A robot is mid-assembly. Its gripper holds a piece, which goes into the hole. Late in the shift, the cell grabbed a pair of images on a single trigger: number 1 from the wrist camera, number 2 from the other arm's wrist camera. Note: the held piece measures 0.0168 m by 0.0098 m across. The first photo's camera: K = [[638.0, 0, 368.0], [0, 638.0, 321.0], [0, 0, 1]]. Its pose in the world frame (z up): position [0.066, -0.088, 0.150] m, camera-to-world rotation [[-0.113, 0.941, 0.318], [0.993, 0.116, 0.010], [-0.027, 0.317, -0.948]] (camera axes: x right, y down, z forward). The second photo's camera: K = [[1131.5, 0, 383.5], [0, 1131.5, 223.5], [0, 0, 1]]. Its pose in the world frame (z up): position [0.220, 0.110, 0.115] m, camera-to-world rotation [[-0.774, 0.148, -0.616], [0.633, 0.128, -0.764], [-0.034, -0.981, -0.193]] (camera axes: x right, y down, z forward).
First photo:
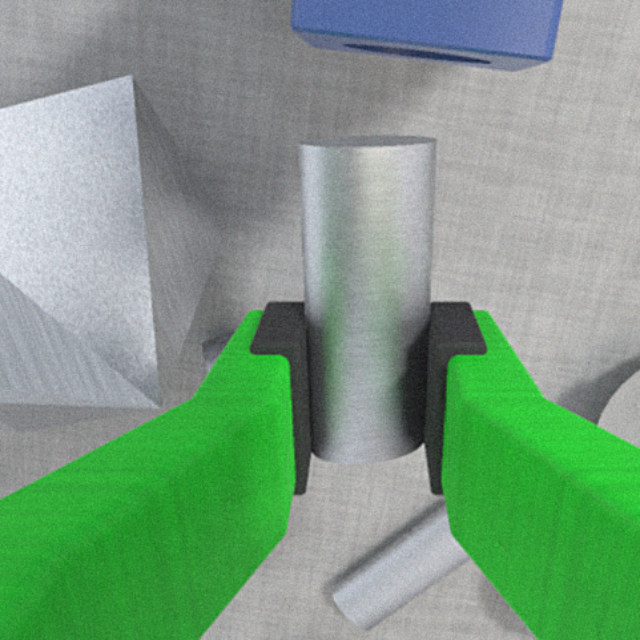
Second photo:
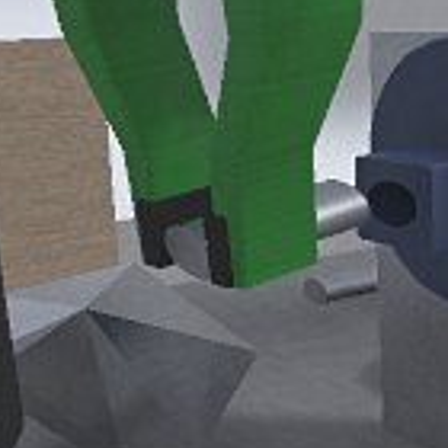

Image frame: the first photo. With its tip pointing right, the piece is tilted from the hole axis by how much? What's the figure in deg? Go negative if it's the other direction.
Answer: -6.3
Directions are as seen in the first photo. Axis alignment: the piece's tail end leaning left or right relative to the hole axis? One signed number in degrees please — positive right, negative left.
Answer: 6.3
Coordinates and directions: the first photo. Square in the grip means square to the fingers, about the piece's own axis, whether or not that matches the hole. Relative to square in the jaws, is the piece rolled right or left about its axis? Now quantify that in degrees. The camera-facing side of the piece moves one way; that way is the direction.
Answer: 13.0° right
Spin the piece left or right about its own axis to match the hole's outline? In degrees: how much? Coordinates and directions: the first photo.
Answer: 14.9° left
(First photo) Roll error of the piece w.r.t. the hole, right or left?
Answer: Right
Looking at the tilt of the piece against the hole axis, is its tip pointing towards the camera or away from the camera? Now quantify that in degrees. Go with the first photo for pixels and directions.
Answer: 5.1° towards
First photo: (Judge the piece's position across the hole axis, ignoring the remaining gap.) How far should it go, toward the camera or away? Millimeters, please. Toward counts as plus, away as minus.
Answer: -1.2 mm
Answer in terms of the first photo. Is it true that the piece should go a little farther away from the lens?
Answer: Yes
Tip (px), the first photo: (368, 140)
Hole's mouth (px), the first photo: (417, 54)
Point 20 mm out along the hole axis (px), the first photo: (395, 225)
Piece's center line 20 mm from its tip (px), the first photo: (368, 298)
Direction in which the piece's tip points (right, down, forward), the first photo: [0.00, -0.92, -0.40]
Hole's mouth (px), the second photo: (391, 203)
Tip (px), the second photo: (343, 202)
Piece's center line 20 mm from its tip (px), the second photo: (275, 224)
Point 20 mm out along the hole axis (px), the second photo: (320, 216)
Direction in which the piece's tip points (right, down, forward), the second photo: [0.69, -0.25, 0.68]
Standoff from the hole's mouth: 10.2 mm
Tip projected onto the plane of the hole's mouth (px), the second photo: (379, 196)
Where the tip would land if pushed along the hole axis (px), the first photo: (378, 48)
